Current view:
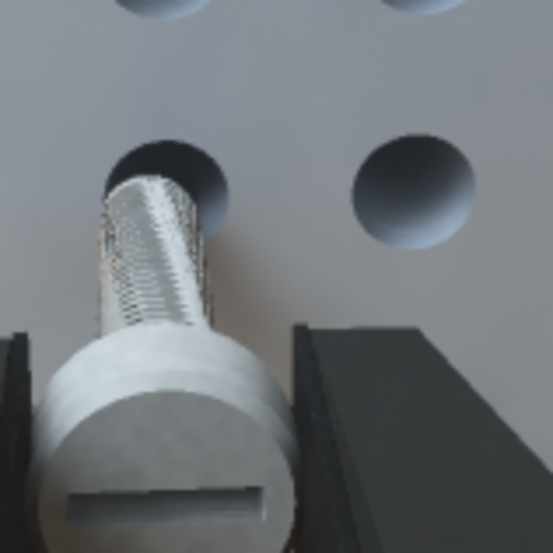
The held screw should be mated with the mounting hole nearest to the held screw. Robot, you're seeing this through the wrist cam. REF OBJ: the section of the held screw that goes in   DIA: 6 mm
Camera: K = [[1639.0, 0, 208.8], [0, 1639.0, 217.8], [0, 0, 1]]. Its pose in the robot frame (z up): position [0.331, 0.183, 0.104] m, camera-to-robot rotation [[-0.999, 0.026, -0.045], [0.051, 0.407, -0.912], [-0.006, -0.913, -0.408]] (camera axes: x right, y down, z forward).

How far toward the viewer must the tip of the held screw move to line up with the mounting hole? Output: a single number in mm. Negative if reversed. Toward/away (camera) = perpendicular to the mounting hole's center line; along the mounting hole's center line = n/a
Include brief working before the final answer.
Tip at x=148, y=221, mounting hole at x=166, y=198
Gap along the axis ≈ 0.4 mm
Pushed straight in, it lands at x=148, y=218
Its miss has a component of 19.0 px away from the viewer
Scale that way ≈ 15.37 px/mm
Offset = 19.0 / 15.37 = 1.2 mm
Final answer: 1.2
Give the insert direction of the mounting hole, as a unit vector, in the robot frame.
[0.00, -1.00, 0.00]
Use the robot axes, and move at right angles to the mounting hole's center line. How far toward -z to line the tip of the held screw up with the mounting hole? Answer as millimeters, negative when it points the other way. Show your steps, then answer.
Move to the right ≈ 1.1 mm, along [-1.00, 0.00, 0.02]
Move away from the viewer ≈ -1.2 mm, along [-0.02, 0.00, -1.00]
z: 1.1 × 0.02 + -1.2 × -1.0 = 1.2 mm
Final answer: -1.2
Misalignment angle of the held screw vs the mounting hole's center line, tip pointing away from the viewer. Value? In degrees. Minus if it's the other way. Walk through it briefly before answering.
If it were straight, the held screw would be seen about 24° from end-on
It's seen about 19° from end-on
Its rear end leans 24 - 19 = 5° toward the viewer, so its tip points away from the viewer
Final answer: 5
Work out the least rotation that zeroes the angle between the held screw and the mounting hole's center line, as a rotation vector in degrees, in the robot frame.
[-5, 0, -1]
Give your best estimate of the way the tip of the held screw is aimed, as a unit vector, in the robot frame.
[0.00, -1.00, -0.09]
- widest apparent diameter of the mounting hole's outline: 125 px
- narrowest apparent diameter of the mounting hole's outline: 114 px
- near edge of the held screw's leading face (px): x=146, y=174
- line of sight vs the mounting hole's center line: 23 deg
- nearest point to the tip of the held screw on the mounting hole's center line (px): x=166, y=201
